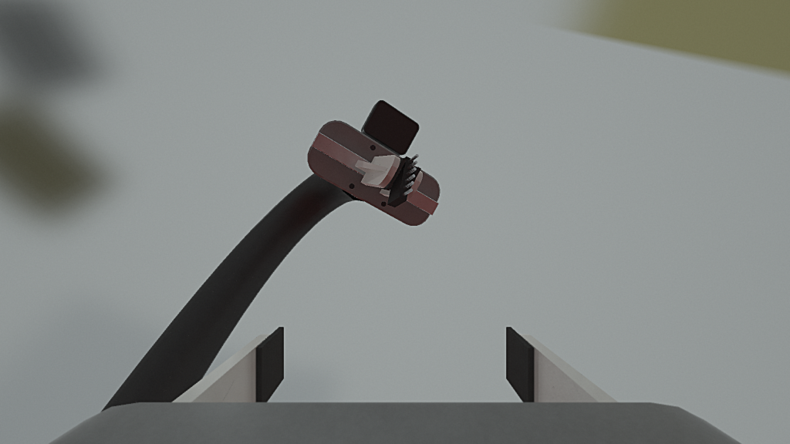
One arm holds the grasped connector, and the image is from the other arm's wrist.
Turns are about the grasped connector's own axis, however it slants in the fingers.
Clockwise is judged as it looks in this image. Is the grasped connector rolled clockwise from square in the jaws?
no
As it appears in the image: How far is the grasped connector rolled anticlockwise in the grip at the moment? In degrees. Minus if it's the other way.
10
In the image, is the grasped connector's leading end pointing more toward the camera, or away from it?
toward
